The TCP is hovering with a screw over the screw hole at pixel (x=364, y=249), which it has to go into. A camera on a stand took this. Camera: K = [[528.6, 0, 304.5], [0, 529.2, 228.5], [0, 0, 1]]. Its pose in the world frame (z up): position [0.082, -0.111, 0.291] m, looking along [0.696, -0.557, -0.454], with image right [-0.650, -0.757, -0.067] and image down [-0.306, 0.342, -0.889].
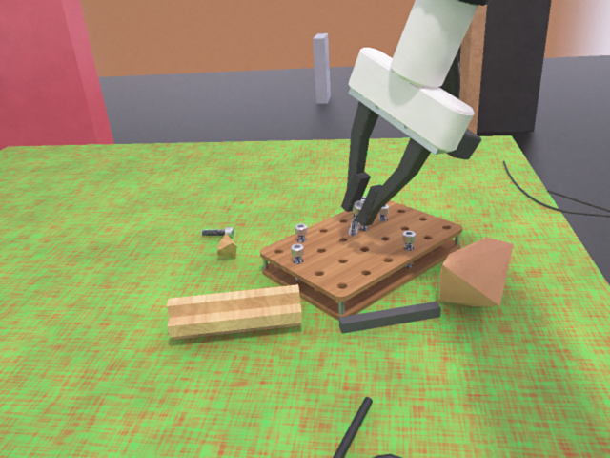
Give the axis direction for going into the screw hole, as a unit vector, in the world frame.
[0.00, 0.00, -1.00]
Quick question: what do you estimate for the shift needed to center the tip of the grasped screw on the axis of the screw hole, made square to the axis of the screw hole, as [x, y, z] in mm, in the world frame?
[-9.0, -8.0, 0.0]
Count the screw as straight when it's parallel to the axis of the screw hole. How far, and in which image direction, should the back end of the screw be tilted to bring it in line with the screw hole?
13° to the left
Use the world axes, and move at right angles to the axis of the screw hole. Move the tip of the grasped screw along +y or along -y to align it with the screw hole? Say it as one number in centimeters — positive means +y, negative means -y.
-0.80
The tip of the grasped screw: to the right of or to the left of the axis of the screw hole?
Left
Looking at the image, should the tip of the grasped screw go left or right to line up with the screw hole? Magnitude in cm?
1.20 cm right
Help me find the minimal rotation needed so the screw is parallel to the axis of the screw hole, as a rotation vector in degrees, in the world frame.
[1, 19, 0]
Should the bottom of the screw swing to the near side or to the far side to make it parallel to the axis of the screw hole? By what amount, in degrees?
15 degrees to the near side
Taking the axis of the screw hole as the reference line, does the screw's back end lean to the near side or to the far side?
Near side
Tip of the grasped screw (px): (352, 233)
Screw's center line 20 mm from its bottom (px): (356, 218)
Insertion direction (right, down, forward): [0.07, 0.89, 0.45]
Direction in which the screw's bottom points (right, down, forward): [-0.14, 0.73, 0.67]
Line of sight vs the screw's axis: 49 degrees
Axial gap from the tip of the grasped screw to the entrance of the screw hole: 1.80 cm
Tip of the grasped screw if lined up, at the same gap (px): (364, 233)
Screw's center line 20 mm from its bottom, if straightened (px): (351, 215)
